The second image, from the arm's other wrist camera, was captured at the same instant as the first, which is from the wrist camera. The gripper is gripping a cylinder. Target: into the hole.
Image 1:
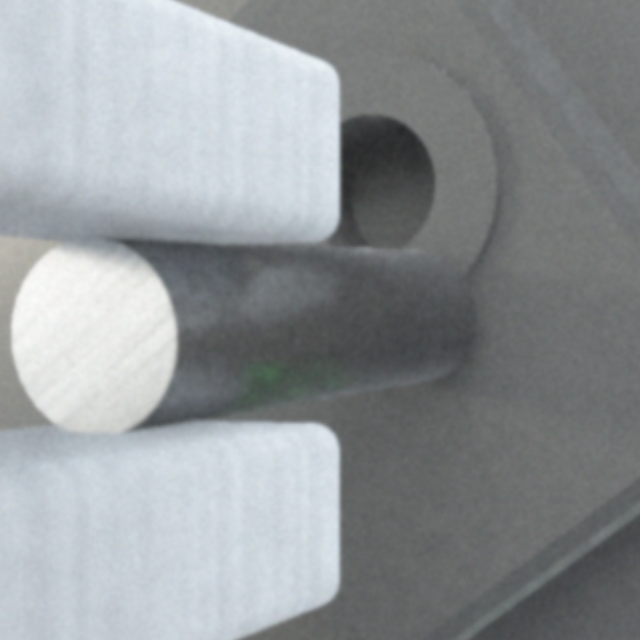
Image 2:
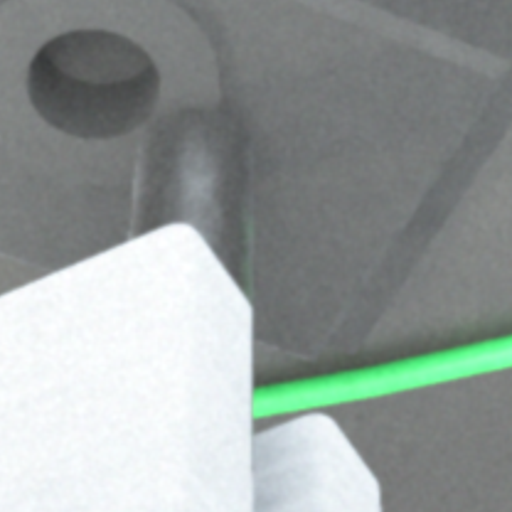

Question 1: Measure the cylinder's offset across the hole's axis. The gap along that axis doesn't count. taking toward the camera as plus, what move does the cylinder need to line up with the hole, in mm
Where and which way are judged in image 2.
+7.0 mm
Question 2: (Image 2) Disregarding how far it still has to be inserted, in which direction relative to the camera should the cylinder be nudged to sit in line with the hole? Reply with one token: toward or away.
toward
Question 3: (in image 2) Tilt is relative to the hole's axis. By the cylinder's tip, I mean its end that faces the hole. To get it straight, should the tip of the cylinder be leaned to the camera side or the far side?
Lean it 3° to the far side.
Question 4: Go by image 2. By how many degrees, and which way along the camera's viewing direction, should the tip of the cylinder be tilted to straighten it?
3° away from the camera
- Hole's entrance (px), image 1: x=368, y=186
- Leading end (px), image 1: x=416, y=315
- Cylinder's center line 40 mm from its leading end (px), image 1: x=127, y=335
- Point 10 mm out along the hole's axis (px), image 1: x=315, y=173
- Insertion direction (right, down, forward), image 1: [0.30, 0.00, 0.95]
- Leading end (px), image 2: x=196, y=154
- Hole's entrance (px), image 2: x=93, y=85
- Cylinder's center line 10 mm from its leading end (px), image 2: x=192, y=222
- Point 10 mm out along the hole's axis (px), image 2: x=85, y=147
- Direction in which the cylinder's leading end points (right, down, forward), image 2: [0.02, -0.61, 0.79]
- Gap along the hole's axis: 0.5 mm
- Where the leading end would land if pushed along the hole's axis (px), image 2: x=196, y=151
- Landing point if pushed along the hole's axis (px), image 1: x=418, y=316
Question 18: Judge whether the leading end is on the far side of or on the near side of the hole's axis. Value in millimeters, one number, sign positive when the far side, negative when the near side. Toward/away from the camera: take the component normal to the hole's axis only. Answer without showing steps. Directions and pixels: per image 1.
-6.5
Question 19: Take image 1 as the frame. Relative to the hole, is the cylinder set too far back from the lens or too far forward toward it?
Too far forward toward the lens, 6.5 mm.
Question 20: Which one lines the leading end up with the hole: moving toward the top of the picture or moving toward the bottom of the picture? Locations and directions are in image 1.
Up
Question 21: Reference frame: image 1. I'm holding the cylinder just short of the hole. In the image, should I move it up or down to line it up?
up
